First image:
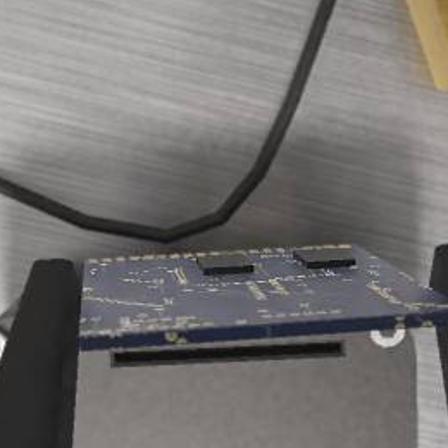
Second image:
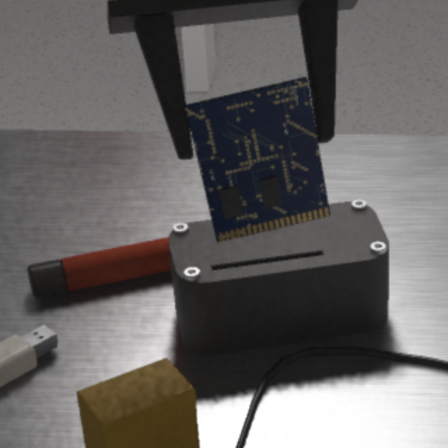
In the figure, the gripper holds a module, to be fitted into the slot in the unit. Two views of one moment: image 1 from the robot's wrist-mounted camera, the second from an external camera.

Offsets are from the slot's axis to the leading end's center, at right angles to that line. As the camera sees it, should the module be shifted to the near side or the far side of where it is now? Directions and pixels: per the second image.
the far side
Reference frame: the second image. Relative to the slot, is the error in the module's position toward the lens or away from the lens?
Toward the lens
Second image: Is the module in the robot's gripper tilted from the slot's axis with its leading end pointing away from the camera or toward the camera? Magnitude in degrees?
away, 2 degrees
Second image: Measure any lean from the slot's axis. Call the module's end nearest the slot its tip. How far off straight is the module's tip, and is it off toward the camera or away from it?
2°, away from the camera
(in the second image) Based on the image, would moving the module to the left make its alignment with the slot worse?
No
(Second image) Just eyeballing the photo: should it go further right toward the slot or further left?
It should go further left.
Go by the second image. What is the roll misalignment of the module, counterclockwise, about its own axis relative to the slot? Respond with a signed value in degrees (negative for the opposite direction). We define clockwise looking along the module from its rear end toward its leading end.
0
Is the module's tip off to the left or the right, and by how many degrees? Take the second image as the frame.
The right, 7°
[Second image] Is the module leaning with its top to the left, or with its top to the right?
Top to the left
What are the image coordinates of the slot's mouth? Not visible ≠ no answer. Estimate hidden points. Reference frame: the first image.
(228, 353)
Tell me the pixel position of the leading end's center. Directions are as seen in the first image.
(222, 256)
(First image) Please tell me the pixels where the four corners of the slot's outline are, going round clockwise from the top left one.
(113, 353), (341, 342), (342, 353), (114, 364)
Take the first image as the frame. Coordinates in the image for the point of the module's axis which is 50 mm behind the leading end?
(271, 319)
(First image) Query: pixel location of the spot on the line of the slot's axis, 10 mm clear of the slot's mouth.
(227, 367)
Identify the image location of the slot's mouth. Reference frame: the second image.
(267, 260)
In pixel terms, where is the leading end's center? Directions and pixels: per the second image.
(273, 228)
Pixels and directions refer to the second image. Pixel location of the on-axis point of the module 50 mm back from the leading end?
(249, 106)
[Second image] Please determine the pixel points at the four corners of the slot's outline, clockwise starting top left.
(212, 266), (321, 251), (322, 254), (213, 269)
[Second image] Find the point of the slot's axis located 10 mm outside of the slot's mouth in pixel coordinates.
(266, 238)
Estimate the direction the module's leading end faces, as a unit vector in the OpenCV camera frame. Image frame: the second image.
[0.13, 0.77, 0.63]
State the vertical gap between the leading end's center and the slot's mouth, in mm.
29 mm
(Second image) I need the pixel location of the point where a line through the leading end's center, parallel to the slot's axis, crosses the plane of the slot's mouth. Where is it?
(276, 294)
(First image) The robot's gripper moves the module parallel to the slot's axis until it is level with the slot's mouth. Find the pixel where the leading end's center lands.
(225, 231)
